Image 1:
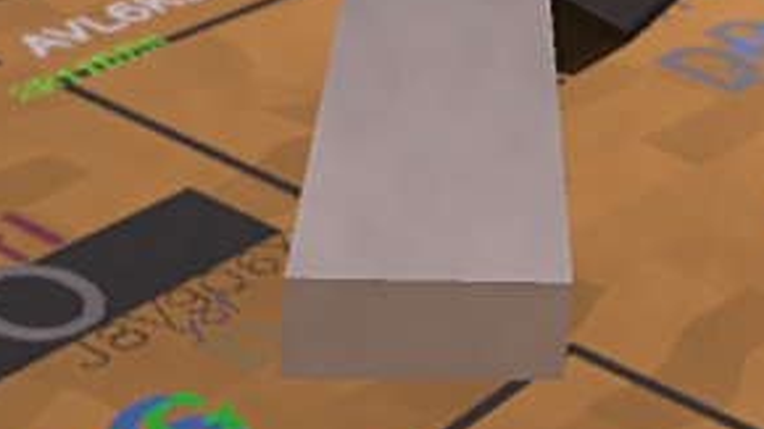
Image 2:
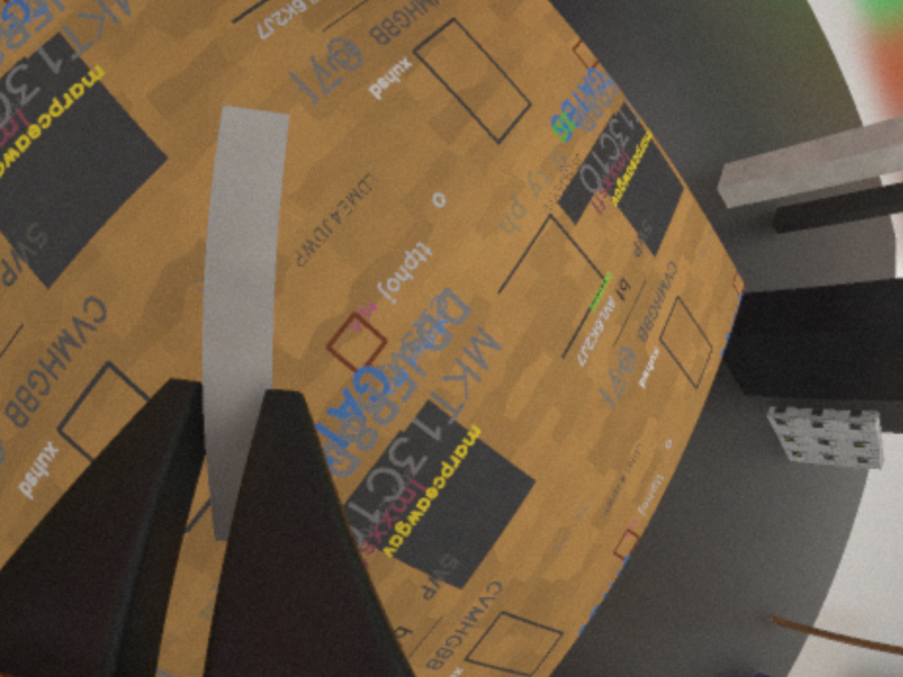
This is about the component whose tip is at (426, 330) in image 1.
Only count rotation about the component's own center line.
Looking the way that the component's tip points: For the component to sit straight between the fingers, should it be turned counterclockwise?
yes
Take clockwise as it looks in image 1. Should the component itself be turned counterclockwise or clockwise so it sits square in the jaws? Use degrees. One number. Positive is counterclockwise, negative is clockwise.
-28
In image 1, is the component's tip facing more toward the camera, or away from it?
toward
